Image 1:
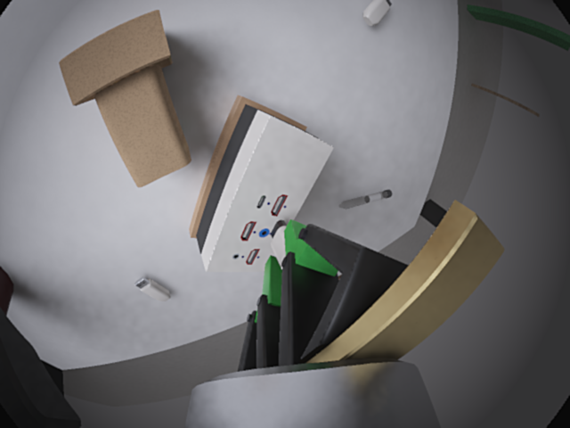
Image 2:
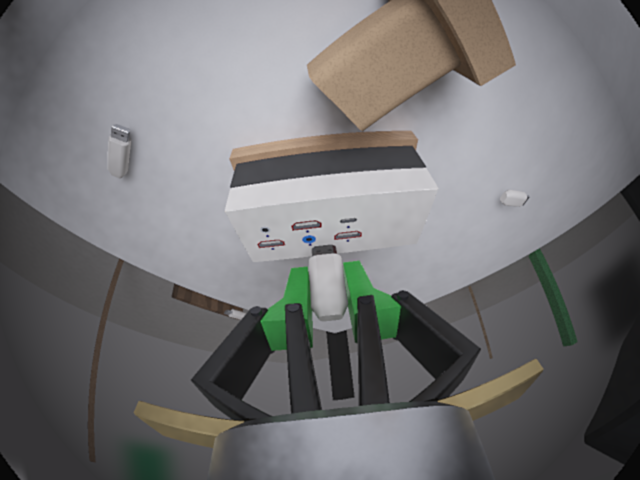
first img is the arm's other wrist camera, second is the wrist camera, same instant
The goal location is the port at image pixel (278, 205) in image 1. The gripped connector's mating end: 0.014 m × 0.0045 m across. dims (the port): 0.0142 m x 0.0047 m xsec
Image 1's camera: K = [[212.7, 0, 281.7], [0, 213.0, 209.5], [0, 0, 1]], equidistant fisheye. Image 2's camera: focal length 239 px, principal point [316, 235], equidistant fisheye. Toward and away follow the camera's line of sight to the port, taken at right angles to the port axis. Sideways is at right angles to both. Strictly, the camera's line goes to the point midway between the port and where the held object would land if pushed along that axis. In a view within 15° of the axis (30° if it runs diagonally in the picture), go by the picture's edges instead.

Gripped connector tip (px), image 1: [276, 228]
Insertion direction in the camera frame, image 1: [-0.44, -0.55, 0.71]

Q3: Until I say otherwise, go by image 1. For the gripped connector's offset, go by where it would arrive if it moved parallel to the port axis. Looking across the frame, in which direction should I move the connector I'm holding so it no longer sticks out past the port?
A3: To the right.

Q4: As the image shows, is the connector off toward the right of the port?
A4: No
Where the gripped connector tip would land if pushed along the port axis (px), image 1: [273, 224]
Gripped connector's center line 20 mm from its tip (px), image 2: [326, 276]
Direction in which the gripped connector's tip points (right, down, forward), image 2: [-0.06, -0.72, 0.69]
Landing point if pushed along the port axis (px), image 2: [323, 241]
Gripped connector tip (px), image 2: [323, 247]
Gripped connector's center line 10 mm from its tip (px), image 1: [281, 237]

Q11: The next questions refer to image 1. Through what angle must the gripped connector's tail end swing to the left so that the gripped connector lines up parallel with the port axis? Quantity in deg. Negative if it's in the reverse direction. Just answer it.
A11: -4

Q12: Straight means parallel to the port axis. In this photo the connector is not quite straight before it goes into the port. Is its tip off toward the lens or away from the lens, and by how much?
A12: Away from the lens, 5°

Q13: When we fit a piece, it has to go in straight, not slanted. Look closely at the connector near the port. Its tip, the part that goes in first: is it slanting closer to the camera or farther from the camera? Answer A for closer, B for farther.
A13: B

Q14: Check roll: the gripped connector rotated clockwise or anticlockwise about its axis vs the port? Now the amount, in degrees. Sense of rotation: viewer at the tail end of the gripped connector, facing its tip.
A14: 0°
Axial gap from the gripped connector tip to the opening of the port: 4.0 mm
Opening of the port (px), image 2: [348, 235]

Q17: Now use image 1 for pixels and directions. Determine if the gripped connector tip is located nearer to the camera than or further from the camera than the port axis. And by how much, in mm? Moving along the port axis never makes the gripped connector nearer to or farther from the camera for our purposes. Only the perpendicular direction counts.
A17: Further, 11.3 mm
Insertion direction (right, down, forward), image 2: [-0.07, -0.79, 0.60]
